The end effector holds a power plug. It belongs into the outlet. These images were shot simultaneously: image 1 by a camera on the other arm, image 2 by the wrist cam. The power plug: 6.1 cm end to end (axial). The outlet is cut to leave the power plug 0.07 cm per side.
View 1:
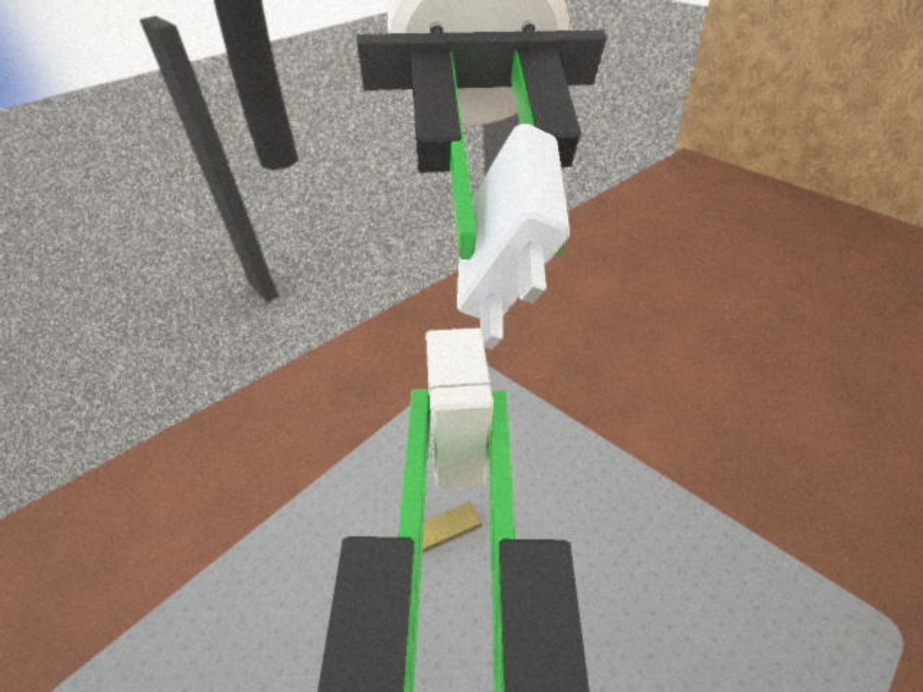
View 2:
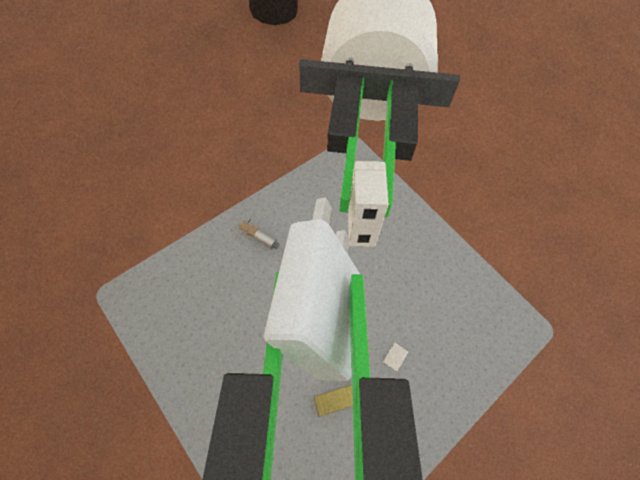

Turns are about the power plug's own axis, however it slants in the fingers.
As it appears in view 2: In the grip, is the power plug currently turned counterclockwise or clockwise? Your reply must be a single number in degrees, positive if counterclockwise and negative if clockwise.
24
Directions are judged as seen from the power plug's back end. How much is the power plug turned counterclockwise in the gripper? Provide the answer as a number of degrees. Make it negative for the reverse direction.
24
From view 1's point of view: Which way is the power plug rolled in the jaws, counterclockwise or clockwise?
Clockwise
